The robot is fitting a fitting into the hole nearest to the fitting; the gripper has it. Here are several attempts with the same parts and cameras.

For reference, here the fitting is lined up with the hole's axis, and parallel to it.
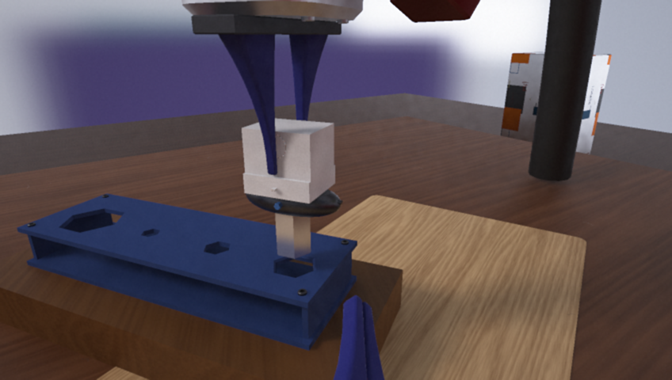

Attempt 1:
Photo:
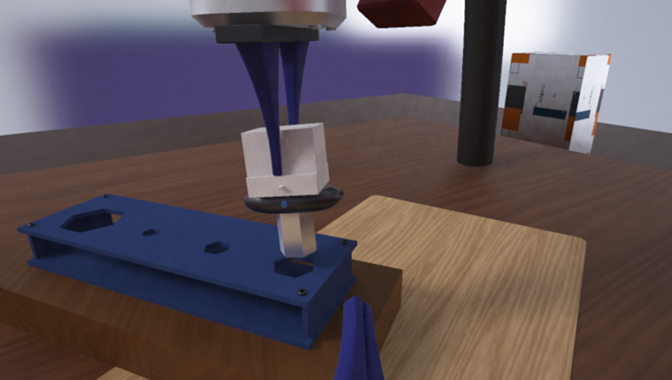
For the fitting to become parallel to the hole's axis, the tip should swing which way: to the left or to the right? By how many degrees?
Left, 4 degrees
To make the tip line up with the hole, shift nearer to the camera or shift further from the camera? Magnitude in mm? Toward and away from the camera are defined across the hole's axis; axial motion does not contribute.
Nearer, 2.4 mm
